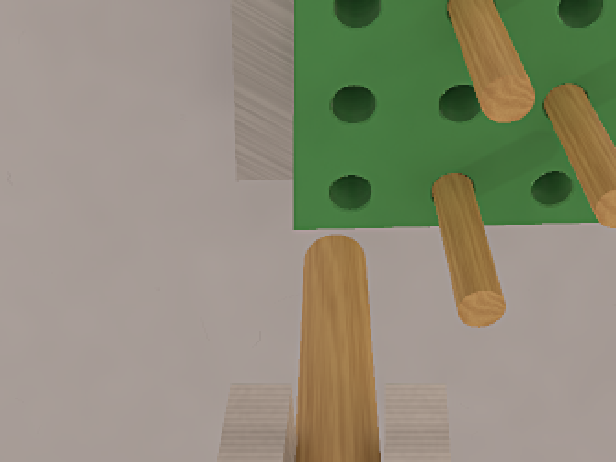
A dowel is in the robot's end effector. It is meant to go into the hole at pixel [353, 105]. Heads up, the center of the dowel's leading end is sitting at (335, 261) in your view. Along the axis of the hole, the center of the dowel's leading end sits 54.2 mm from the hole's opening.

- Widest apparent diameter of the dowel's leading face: 62 px
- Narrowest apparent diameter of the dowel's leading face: 54 px
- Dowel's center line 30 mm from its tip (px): (336, 413)
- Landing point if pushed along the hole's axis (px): (328, 77)
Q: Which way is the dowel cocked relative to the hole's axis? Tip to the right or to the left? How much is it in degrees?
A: Right, 1°
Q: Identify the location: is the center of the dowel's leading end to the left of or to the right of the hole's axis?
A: Left
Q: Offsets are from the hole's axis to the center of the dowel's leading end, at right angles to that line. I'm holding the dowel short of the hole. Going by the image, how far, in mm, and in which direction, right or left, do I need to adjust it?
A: 5.2 mm, right
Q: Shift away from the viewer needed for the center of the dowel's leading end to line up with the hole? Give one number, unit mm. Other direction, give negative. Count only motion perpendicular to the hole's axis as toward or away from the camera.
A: 7.6
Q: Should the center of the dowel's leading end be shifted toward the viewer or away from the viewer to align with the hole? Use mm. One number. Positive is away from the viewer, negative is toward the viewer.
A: 7.6
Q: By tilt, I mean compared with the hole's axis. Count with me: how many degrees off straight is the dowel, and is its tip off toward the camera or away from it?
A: 9 degrees, away from the camera.
